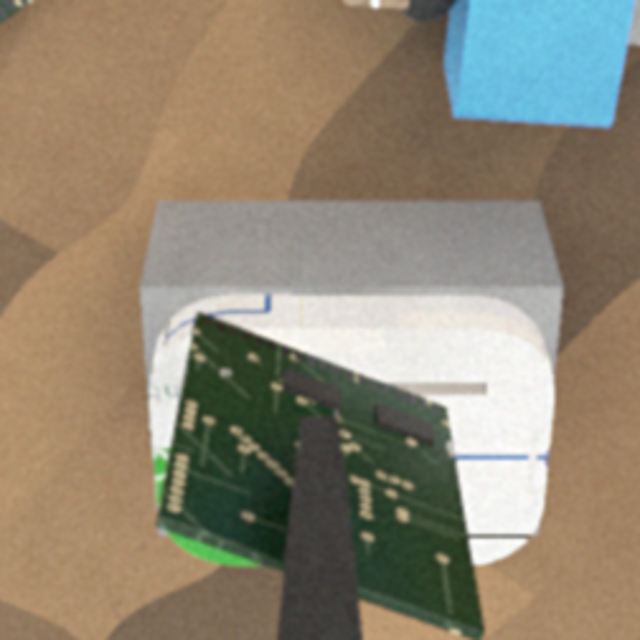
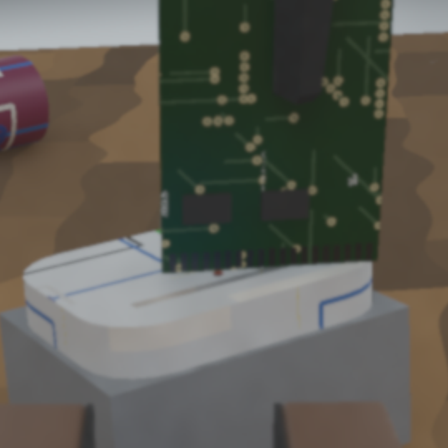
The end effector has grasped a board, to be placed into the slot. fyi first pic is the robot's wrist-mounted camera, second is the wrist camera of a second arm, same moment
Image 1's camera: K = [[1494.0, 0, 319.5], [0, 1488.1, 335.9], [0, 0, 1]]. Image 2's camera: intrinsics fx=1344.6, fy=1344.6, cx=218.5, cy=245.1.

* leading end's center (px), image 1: [322, 362]
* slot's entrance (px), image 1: [352, 388]
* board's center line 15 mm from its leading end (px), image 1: [322, 410]
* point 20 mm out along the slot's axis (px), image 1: [355, 468]
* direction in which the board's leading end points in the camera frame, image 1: [0.00, -0.42, 0.91]
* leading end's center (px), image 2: [270, 266]
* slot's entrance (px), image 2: [229, 280]
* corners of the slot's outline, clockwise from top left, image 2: [129, 304], [315, 254], [322, 257], [136, 308]
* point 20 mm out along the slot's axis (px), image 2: [223, 176]
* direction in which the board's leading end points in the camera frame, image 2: [-0.01, 0.91, 0.42]
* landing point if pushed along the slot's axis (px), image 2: [271, 284]
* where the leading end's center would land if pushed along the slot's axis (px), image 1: [322, 349]

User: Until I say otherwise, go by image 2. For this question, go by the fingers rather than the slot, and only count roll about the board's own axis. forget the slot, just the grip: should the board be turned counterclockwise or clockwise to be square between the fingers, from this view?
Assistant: counterclockwise

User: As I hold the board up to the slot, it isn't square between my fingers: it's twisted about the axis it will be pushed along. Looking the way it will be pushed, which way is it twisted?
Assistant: Clockwise

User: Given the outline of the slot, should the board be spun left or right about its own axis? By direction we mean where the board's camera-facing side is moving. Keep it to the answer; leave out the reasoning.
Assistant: right

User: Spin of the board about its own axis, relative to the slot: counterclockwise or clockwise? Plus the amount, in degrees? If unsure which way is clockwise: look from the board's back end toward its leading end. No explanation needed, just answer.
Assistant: clockwise, 23 degrees

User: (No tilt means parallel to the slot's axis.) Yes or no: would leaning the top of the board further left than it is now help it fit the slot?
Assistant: yes

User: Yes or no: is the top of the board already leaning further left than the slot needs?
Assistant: no

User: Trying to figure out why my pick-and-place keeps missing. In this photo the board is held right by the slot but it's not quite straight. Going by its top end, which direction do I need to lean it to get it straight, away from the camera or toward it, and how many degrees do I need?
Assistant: Away from the camera, 6°

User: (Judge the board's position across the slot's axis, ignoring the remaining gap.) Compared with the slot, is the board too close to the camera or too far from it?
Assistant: Too close

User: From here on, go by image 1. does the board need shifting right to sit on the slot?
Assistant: yes

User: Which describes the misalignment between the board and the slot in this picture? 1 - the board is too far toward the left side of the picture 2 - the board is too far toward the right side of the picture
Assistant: 1
